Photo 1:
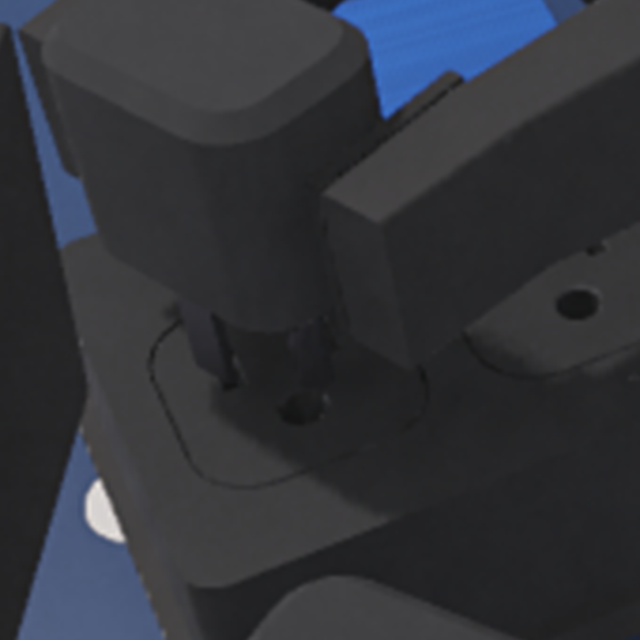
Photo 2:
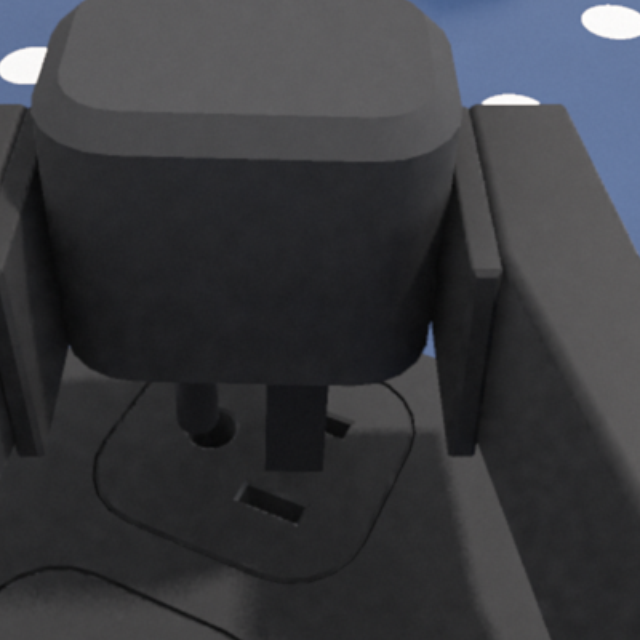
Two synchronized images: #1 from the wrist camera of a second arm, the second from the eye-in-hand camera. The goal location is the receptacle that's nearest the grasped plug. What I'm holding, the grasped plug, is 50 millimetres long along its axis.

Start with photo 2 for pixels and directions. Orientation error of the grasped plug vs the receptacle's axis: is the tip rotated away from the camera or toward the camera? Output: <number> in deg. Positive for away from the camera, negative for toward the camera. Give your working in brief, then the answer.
Tip at [249, 421]
50 mm back along its center line: [249, 49]
If it were straight, that would be at [226, 44]
The difference has a component of 5.4 px toward the camera
At about 6.19 px/mm, that's 5.4 / 6.19 = 0.9 mm
Its top leans asin(0.9 / 50) = 1° that way, so its tip points away from the camera
Answer: +1

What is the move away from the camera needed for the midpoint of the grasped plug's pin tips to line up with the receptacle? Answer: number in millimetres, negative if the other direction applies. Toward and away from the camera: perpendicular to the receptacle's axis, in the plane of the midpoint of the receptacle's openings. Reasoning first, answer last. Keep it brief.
Photo 2: tip at [249, 421], receptacle at [256, 444]
Photo 1: tip at [283, 360], receptacle at [287, 375]
Let g be the gap along the axis, d the offset away from photo 2's camera, and s the offset to the right in photo 2
s ≈ -0.7 mm
In photo 2 it looks 2.6 mm out along the axis: 0.62 g + 0.79 d = 2.6
In photo 1 it looks 1.9 mm out along the axis: 0.71 g - 0.45 d + 0.54 s = 1.9
Solving: g = 3.5 mm, d = 0.5 mm
Answer: -0.5

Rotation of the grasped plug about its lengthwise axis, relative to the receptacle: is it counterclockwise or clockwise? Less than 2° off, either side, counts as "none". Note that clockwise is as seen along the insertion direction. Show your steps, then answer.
Across its tip, its midline runs from [177, 419] to [320, 422]
Matched to the receptacle, that would run from [186, 396] to [314, 447]
So it's rolled about 25° counterclockwise
Answer: Counterclockwise

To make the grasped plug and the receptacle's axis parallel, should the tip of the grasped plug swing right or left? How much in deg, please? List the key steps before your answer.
Tip at [249, 421]
50 mm back along its center line: [249, 49]
If it were straight, that would be at [226, 44]
The difference has a component of 22.9 px right
At about 11.72 px/mm, that's 22.9 / 11.72 = 2.0 mm
Its top leans asin(2.0 / 50) = 2° that way, so its tip points left
Answer: Right, 2°

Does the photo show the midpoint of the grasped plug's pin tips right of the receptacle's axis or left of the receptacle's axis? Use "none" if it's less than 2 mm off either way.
none

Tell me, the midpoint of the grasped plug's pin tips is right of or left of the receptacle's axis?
Left

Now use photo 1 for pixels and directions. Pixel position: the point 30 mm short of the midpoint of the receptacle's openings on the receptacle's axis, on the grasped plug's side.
[244, 196]

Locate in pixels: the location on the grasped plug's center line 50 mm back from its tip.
[199, 32]

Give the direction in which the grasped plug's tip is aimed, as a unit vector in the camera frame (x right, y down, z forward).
[0.07, 0.76, 0.65]

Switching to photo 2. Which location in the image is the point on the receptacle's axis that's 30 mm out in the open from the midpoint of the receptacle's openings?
[245, 252]

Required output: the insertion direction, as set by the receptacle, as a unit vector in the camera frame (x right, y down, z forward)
[0.01, 0.77, 0.64]

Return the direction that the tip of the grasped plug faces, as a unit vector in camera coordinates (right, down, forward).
[-0.03, 0.76, 0.65]

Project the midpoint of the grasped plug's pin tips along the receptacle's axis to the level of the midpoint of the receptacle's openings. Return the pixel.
[250, 440]

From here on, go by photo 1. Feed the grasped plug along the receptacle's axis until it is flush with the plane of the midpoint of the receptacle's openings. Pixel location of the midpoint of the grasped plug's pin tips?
[288, 380]

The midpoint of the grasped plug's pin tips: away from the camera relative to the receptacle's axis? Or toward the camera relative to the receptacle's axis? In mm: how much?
Toward, 0.9 mm

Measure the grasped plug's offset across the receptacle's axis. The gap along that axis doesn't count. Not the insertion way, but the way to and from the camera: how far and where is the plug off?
0.9 mm too close to the camera
